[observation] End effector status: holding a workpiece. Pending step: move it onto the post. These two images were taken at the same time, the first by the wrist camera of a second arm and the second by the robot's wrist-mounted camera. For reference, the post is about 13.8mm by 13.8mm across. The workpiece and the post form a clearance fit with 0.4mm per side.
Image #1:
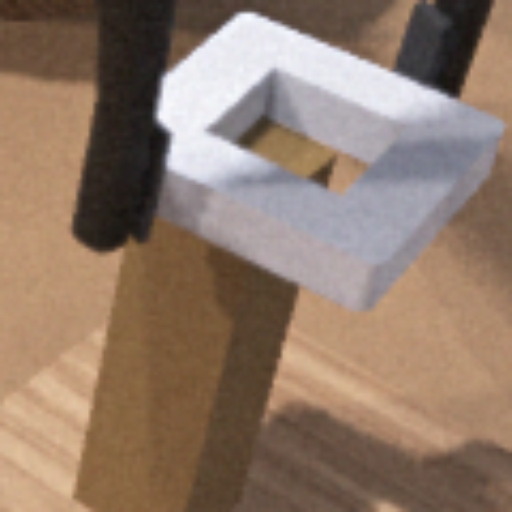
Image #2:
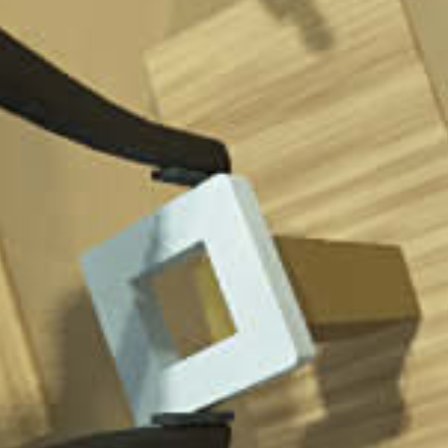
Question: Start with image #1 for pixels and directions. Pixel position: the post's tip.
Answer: [241, 151]

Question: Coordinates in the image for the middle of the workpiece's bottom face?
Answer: [293, 178]

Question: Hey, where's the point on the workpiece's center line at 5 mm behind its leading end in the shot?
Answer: [304, 137]

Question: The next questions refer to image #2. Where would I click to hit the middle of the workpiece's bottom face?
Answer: [204, 305]

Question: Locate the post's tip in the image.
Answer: [242, 295]

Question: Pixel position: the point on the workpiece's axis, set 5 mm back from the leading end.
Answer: [185, 305]

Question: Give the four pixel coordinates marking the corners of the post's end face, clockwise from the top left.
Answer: [191, 266], [267, 234], [295, 325], [217, 354]

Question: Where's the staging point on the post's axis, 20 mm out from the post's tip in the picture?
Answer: [163, 297]

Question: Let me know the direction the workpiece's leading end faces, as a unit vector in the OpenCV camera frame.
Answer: [0.47, -0.05, 0.88]

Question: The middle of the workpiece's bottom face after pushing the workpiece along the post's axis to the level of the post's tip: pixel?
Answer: [206, 305]

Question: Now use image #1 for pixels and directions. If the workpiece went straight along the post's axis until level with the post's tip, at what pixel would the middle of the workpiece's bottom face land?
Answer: [292, 182]

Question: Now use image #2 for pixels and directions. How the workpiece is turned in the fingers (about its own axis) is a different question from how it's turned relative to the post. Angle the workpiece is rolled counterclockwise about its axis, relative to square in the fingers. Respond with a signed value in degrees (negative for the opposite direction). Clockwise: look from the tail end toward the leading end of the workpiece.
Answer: +22

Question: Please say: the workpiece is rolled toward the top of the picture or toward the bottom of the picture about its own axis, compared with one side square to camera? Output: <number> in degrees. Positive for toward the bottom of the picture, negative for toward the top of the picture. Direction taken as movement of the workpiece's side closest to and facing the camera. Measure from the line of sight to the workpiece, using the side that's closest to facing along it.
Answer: -22

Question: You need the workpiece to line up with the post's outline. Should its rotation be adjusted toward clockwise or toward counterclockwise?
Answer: It should be adjusted toward clockwise.

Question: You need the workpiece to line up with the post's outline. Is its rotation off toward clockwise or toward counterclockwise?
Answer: It's off toward counterclockwise.

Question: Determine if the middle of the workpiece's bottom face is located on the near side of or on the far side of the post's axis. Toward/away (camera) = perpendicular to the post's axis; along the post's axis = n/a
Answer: Far side

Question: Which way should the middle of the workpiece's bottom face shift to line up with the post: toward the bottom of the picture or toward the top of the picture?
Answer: Up

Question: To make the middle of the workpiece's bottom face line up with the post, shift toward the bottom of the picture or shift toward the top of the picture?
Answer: Up

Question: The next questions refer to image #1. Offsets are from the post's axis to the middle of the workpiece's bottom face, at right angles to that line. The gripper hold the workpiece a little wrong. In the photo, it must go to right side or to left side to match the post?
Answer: Left side
